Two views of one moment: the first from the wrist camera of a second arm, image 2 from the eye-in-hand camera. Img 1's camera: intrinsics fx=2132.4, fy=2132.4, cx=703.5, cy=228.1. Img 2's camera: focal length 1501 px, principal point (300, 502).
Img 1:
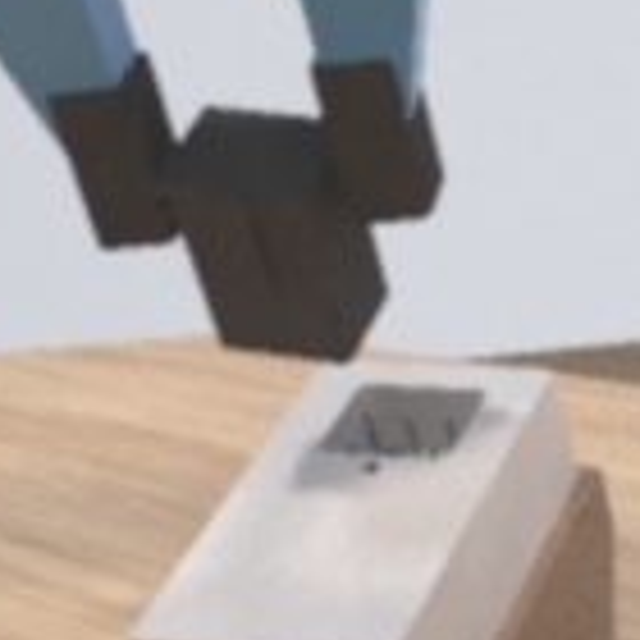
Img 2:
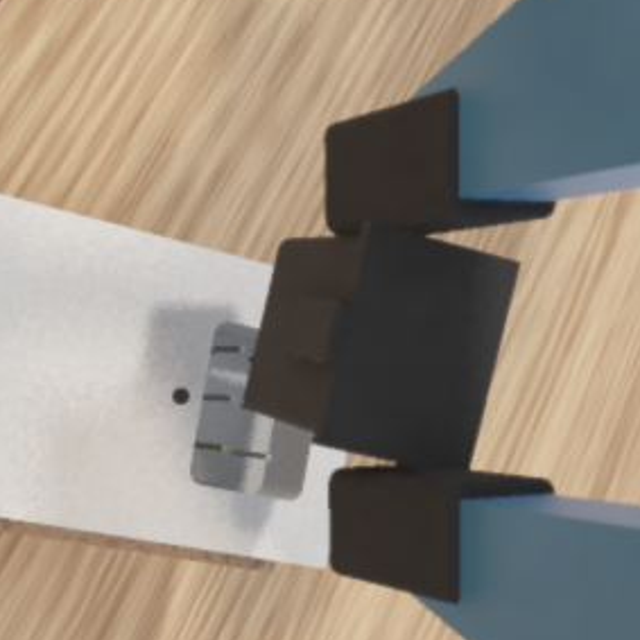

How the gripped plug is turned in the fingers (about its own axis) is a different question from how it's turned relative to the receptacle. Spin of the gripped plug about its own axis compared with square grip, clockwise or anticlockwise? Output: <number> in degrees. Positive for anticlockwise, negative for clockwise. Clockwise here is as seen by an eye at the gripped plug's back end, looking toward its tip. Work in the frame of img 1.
-14
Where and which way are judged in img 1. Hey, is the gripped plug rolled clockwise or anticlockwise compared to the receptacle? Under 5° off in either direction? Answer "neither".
neither
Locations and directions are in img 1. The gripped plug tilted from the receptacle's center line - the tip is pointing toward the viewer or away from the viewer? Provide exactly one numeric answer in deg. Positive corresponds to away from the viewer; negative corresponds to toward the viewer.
11
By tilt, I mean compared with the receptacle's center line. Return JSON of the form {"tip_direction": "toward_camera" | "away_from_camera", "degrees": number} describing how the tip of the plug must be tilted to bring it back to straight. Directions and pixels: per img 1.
{"tip_direction": "toward_camera", "degrees": 11}
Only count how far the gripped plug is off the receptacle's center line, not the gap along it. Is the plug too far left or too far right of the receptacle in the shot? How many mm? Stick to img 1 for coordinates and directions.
Left, 8.4 mm
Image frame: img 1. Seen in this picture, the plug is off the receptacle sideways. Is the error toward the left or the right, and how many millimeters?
Toward the left, 8.4 mm
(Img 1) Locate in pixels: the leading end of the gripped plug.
(305, 319)
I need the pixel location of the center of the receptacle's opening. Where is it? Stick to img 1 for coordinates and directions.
(402, 420)
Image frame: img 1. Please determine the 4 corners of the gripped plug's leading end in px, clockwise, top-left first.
(263, 273), (393, 289), (350, 368), (216, 349)
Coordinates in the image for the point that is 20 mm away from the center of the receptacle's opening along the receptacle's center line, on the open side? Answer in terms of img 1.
(368, 296)
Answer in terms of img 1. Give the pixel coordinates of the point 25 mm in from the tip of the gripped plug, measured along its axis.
(259, 172)
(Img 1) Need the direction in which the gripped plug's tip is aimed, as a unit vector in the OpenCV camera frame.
[0.10, 0.74, 0.66]
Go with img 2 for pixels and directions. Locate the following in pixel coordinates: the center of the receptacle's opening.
(259, 412)
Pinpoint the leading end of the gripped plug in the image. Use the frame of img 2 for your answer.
(322, 337)
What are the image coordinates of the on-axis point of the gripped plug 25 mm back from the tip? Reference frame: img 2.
(406, 350)
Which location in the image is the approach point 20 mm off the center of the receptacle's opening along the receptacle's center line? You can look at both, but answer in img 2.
(340, 418)
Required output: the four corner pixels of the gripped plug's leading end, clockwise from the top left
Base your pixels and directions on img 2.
(280, 235), (404, 268), (363, 436), (239, 408)
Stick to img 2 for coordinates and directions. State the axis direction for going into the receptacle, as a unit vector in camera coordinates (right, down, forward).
[-0.46, -0.08, 0.89]
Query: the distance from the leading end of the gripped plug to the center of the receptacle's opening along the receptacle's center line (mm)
17.9 mm
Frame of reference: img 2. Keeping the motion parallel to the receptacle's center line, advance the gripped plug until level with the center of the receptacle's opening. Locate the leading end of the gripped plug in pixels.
(251, 340)
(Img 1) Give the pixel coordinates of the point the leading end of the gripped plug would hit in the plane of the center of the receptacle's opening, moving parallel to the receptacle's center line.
(339, 429)
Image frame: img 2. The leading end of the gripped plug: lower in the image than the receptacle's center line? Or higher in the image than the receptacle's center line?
Higher
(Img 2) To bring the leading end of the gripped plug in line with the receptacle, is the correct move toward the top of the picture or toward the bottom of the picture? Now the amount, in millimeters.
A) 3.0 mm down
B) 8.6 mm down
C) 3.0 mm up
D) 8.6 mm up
B
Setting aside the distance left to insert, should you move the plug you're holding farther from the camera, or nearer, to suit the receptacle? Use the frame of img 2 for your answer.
Farther
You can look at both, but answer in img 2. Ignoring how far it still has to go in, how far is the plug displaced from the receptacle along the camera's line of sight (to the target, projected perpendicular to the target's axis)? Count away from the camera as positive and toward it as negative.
-1.2 mm
